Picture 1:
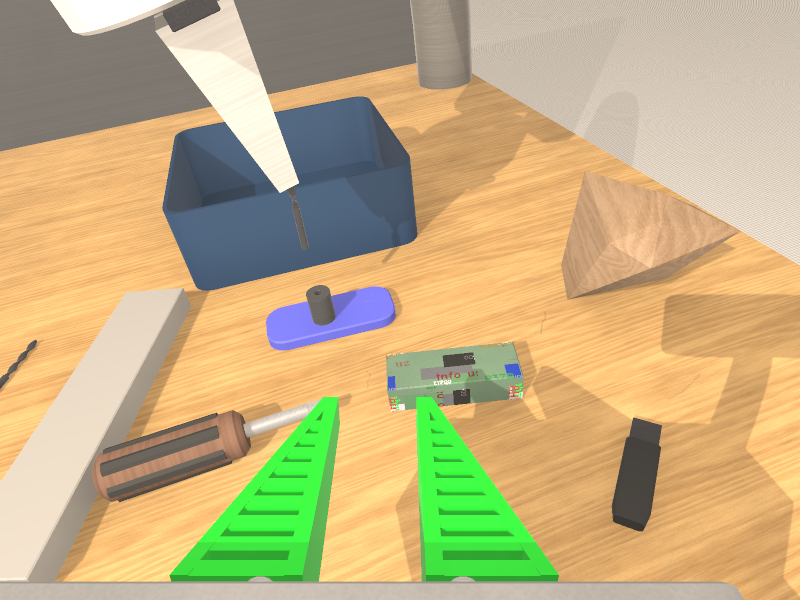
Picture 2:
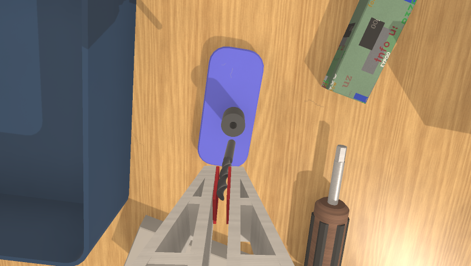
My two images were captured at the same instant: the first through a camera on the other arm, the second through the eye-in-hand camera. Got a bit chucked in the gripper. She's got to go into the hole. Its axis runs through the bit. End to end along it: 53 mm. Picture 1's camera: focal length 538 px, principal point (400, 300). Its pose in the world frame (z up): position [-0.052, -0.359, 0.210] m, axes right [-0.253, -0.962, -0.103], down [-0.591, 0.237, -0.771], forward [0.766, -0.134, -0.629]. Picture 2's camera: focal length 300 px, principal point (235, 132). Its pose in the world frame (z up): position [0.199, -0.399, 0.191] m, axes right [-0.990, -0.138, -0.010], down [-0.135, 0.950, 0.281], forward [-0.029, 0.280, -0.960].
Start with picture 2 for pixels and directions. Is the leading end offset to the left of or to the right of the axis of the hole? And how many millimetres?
Left, 0.2 mm

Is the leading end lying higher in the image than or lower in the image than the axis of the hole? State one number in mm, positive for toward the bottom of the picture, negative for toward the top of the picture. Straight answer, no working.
0.5

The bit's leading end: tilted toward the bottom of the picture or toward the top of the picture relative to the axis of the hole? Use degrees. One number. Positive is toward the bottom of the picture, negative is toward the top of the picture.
1

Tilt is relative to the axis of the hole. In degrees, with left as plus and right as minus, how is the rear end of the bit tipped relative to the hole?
+2°
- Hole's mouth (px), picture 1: (317, 292)
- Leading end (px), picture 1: (305, 247)
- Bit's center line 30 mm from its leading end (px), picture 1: (293, 196)
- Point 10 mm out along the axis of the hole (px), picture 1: (314, 278)
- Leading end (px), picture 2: (231, 142)
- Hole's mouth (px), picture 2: (233, 125)
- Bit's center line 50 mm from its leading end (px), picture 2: (221, 190)
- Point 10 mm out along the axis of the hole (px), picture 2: (232, 130)
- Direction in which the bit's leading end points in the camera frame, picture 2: [0.05, -0.26, 0.96]
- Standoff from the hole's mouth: 30.4 mm
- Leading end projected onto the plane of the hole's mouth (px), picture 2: (232, 126)
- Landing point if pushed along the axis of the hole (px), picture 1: (316, 292)
